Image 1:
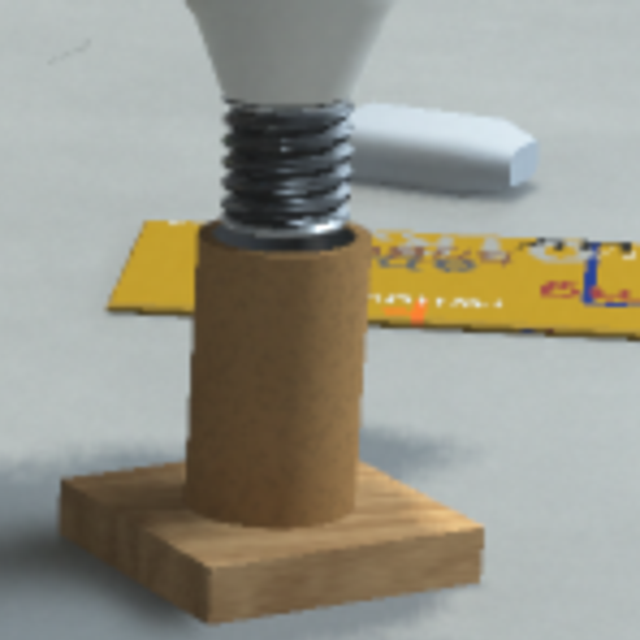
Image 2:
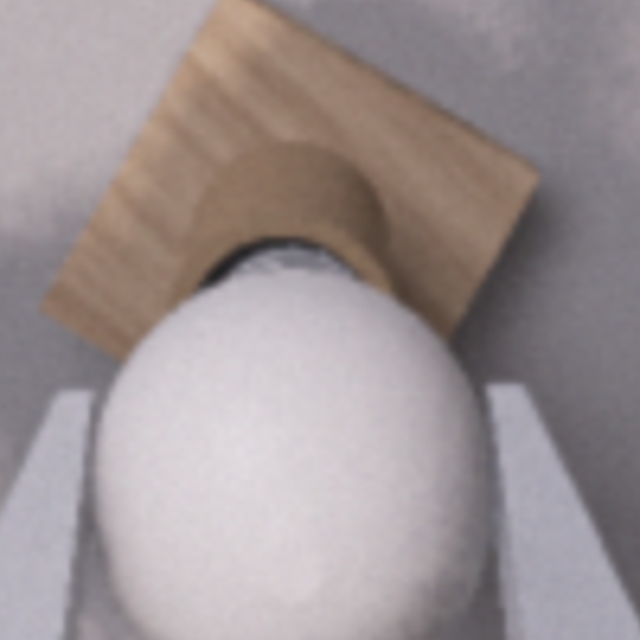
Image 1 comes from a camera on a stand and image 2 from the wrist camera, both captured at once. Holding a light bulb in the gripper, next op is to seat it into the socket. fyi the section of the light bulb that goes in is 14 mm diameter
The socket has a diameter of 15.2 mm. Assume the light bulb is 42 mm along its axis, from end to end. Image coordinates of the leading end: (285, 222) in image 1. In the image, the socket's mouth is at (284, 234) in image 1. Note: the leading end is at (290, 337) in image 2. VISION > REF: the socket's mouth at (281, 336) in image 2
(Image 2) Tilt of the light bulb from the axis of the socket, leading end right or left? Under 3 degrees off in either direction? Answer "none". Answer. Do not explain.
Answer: none
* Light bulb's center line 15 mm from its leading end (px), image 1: (289, 80)
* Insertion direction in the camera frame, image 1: [0.00, 0.89, 0.45]
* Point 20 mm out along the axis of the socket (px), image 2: (274, 421)
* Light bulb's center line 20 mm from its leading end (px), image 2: (291, 429)
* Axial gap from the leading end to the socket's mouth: 1 mm
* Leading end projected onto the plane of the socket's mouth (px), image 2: (291, 332)
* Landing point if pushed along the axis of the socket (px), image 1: (284, 236)
